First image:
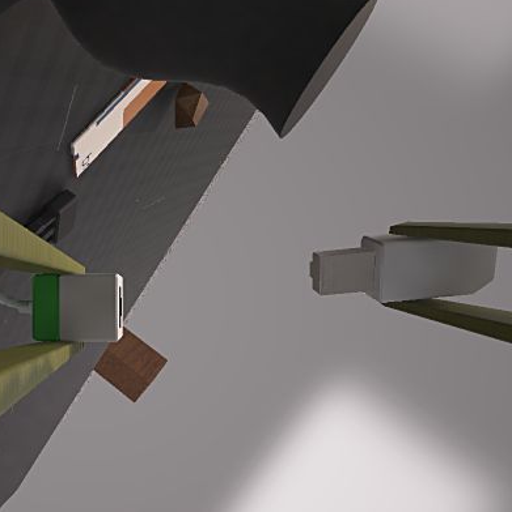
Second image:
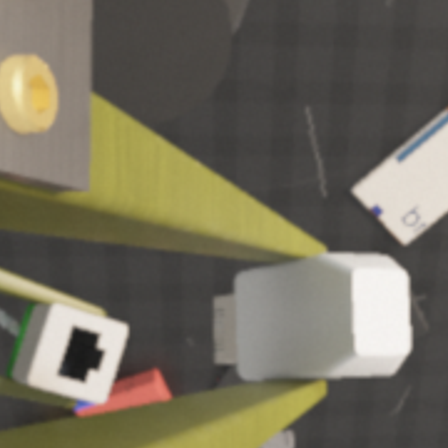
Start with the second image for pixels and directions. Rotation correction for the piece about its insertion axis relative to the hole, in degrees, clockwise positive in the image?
+18
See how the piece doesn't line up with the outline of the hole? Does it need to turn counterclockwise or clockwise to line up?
clockwise
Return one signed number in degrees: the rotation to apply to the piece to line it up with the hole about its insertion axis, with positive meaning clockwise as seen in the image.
18
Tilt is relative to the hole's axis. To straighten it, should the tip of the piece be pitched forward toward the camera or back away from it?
The tip should be pitched back away from the camera.
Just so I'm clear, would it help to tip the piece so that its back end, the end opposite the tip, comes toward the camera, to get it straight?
Yes
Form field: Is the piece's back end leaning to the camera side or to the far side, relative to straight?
The back end leans 2° to the far side.
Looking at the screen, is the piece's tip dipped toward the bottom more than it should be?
Yes
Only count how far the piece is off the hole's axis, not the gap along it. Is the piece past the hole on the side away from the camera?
Yes
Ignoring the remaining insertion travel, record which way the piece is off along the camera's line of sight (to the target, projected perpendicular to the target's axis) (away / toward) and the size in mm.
Away, 10.6 mm
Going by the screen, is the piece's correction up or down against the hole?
The correction is down on the screen.
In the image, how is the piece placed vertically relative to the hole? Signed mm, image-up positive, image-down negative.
+8.1 mm
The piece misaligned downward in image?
No
